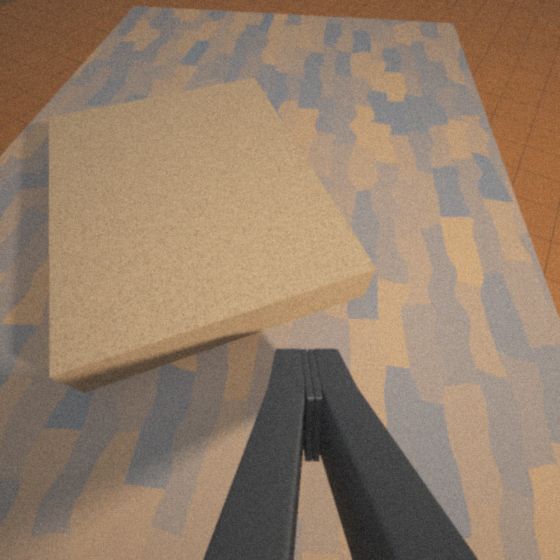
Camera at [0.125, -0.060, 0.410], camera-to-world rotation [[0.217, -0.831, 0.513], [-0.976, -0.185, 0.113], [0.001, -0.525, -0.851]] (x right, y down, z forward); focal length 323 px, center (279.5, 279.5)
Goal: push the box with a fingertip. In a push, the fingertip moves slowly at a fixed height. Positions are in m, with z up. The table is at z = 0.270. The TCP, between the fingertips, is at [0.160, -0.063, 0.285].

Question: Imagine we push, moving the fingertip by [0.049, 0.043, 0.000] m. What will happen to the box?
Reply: It slides along with almost no turn.
